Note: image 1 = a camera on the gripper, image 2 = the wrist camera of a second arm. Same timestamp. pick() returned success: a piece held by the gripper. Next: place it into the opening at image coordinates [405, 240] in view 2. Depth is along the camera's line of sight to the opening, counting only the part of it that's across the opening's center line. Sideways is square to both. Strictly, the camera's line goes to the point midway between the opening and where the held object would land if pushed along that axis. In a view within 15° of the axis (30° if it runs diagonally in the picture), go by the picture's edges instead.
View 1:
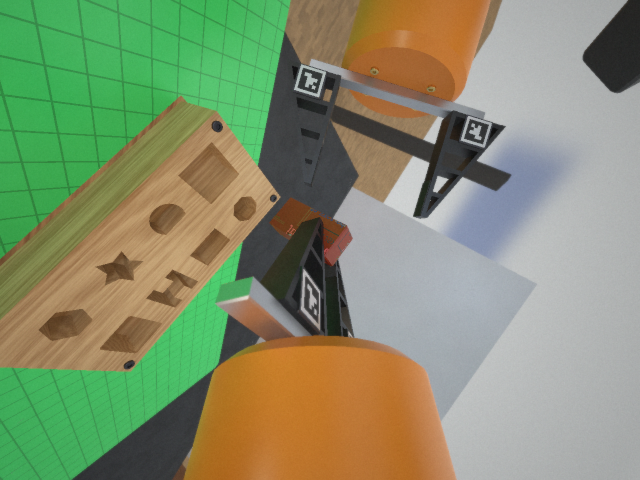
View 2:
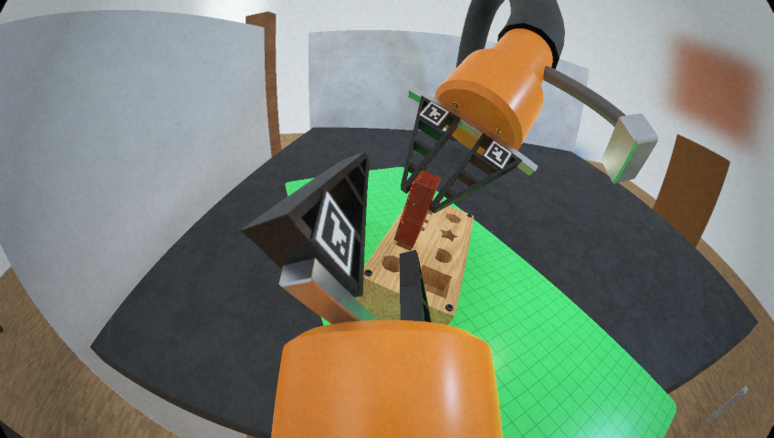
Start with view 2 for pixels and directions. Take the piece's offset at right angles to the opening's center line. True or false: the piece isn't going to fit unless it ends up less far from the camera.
False
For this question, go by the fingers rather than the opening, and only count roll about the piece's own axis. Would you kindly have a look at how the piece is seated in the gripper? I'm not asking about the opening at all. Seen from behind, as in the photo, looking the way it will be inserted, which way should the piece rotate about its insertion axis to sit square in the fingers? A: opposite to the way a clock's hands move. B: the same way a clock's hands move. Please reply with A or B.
B
